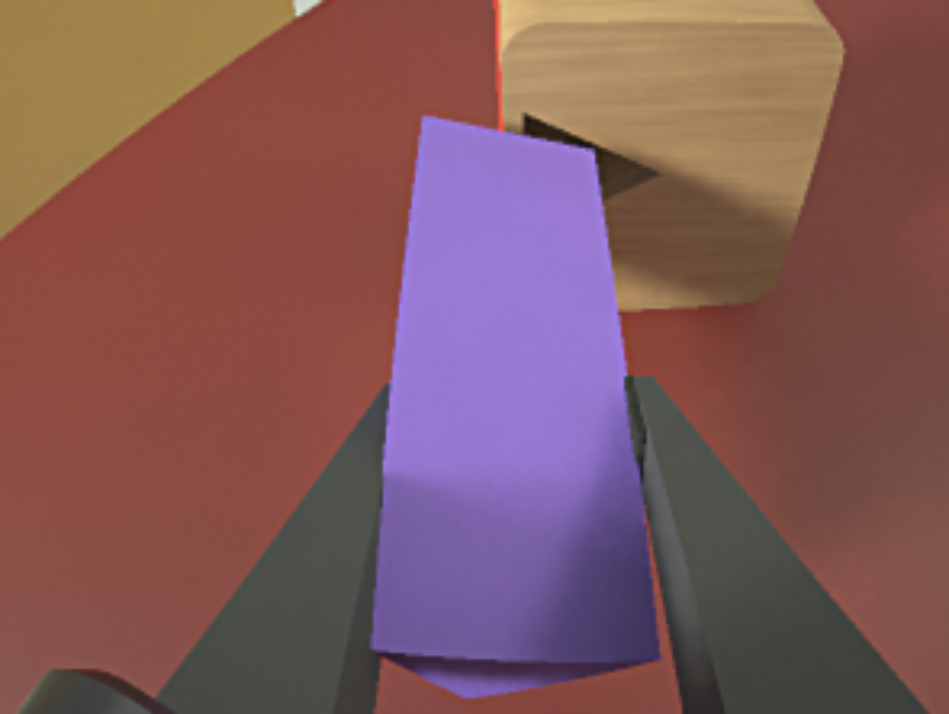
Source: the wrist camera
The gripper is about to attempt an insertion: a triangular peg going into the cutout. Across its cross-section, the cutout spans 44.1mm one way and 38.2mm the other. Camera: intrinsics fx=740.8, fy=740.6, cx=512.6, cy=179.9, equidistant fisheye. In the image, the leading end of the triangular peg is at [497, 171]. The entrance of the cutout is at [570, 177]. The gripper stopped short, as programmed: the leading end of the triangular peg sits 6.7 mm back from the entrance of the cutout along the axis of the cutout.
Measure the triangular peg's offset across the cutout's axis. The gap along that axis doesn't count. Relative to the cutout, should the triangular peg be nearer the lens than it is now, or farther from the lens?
Farther
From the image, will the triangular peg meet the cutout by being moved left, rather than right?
No
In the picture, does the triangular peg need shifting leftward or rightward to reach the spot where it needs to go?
It needs shifting rightward.
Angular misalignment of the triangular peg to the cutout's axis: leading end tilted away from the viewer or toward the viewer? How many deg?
0°
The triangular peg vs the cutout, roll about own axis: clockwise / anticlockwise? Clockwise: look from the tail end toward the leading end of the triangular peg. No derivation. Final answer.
anticlockwise
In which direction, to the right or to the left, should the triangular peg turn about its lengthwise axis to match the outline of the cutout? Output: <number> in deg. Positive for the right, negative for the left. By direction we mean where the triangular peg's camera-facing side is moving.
+14
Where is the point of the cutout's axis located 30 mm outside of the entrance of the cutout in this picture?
[581, 257]
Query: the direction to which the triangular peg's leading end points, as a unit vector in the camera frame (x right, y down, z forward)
[-0.02, -0.66, 0.76]
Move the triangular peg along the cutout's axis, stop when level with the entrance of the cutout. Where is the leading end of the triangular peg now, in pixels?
[497, 154]
